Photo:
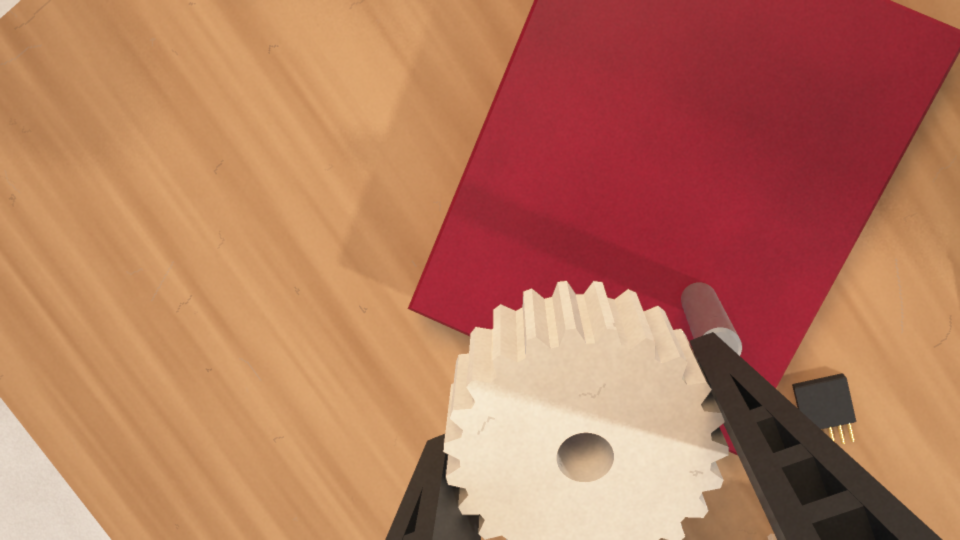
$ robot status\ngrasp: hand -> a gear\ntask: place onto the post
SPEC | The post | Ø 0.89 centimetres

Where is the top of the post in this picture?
[720, 349]
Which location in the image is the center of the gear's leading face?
[575, 397]
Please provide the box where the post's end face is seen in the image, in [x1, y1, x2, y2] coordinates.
[702, 332, 738, 365]
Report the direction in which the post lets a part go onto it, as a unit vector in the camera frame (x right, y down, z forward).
[0.14, -0.22, 0.97]
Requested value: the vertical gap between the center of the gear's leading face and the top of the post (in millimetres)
29
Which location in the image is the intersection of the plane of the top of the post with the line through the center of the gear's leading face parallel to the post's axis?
[579, 347]
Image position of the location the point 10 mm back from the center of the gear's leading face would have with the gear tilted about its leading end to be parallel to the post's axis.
[573, 418]
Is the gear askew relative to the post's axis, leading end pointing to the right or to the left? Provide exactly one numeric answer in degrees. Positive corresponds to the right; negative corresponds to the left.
-5
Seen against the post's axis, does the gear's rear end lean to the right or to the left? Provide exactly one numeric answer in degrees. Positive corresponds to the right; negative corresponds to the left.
5
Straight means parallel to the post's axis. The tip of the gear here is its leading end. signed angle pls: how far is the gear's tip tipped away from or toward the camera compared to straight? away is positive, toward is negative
-9°
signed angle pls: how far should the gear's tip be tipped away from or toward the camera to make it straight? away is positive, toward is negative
+9°
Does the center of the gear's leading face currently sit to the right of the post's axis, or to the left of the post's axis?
left
